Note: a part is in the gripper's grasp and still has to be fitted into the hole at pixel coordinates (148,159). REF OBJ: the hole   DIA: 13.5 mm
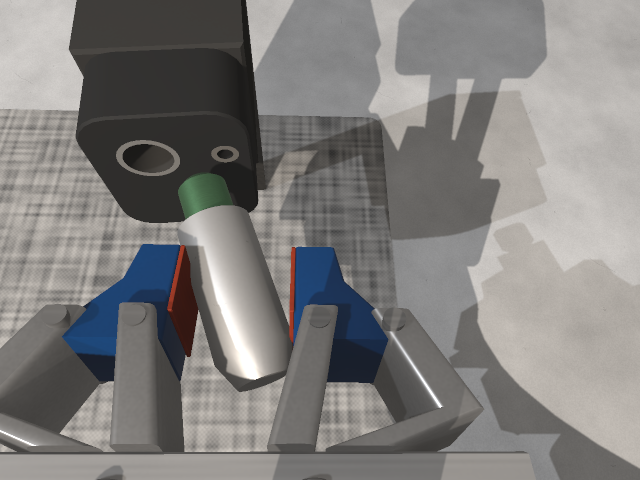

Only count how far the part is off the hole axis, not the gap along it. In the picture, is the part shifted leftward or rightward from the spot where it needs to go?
It's shifted rightward.
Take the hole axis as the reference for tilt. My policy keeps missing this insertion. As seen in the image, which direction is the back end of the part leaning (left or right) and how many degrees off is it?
Right, 14.2 degrees
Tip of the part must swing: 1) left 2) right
2
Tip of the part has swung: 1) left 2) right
1
